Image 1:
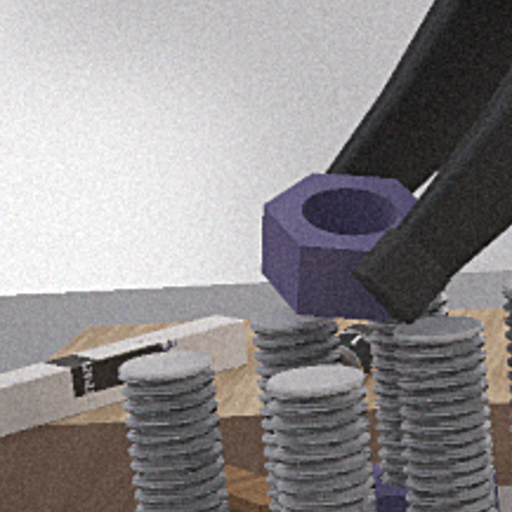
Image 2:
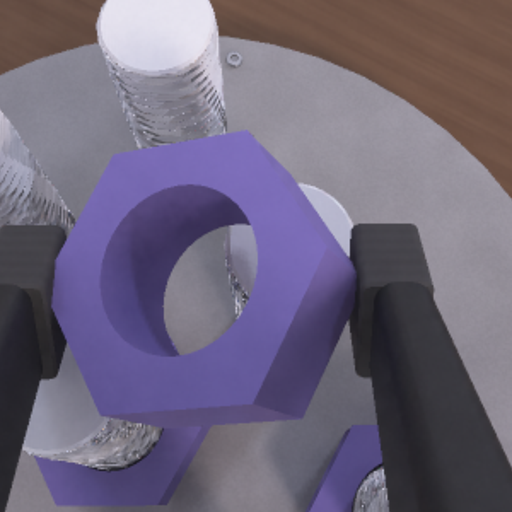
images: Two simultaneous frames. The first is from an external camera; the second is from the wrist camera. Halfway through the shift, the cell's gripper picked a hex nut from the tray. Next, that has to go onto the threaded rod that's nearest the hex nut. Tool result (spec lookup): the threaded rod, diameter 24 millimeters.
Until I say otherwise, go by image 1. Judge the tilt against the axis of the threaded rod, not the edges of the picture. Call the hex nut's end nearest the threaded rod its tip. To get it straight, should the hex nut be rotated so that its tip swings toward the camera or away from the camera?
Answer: Toward the camera
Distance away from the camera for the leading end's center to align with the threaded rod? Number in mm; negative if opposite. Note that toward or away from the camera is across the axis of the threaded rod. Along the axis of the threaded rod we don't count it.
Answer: 5.0
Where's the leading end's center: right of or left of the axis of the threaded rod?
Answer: right
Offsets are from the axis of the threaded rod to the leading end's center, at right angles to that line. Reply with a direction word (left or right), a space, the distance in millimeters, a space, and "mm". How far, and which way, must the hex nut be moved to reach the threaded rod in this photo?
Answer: left 14.5 mm
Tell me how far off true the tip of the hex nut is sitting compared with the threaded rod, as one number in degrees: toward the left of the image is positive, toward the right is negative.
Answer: 7°
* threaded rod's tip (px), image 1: (293, 314)
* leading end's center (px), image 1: (345, 280)
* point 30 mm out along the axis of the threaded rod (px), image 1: (282, 201)
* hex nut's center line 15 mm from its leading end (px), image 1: (348, 230)
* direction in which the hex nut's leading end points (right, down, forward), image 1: [-0.06, 0.79, 0.61]
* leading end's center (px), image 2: (232, 298)
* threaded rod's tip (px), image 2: (291, 243)
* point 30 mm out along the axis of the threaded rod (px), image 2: (297, 186)
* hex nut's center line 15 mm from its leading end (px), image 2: (192, 276)
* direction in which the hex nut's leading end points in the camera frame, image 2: [0.36, 0.39, 0.85]
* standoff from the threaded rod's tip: 8.9 mm
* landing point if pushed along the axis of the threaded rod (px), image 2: (234, 309)
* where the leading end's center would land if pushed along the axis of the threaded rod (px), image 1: (348, 313)
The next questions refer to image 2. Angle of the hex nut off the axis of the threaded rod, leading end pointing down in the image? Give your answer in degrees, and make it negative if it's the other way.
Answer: 1
